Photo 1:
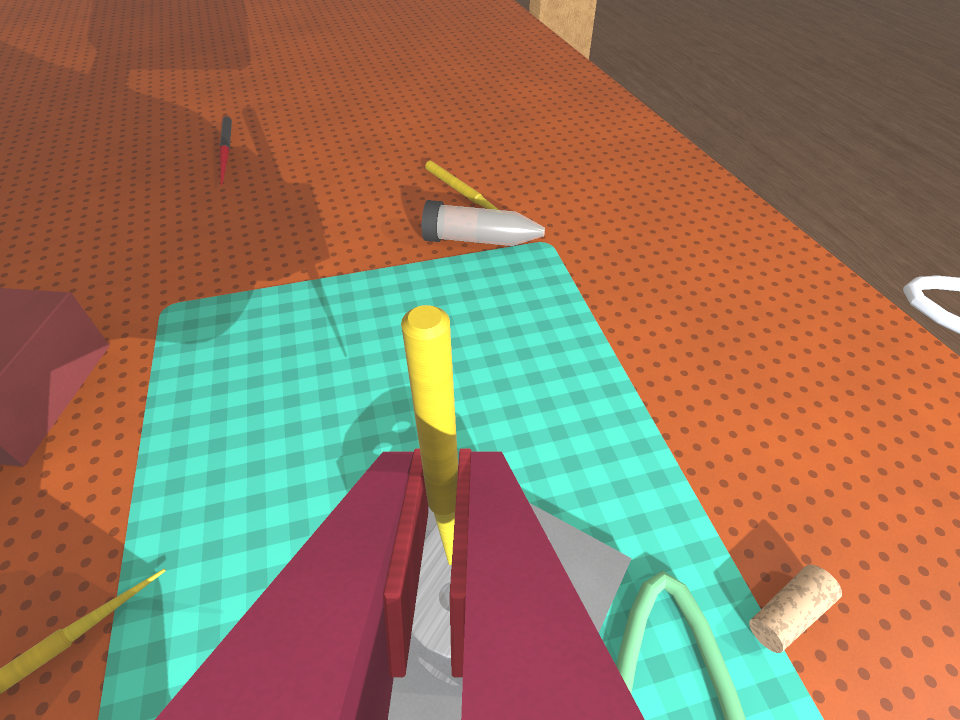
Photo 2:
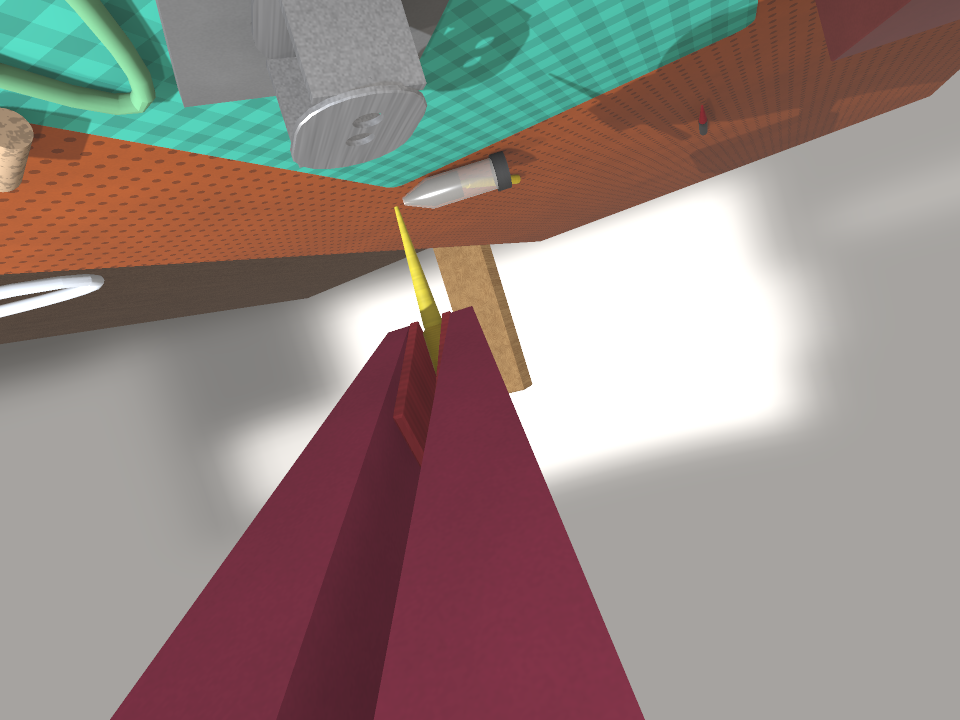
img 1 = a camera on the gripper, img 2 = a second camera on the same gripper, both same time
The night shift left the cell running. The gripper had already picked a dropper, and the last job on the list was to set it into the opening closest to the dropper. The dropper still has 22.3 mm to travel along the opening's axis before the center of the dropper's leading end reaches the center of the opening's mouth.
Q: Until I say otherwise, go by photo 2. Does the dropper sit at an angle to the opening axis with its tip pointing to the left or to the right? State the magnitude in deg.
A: 0 deg
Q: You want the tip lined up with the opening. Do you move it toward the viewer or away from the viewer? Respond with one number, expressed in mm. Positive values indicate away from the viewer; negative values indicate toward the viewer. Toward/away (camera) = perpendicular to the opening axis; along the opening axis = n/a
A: -0.4
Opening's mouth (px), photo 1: (453, 596)
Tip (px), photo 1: (450, 563)
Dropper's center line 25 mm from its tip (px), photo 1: (445, 517)
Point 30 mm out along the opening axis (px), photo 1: (449, 552)
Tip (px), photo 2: (396, 207)
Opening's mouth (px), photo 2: (368, 120)
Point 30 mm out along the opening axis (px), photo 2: (404, 236)
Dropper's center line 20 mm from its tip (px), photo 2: (420, 282)
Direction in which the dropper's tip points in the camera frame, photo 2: [-0.30, -0.95, -0.06]
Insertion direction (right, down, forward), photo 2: [-0.30, -0.95, -0.06]
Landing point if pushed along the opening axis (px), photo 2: (369, 121)
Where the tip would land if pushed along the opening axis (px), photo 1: (453, 594)
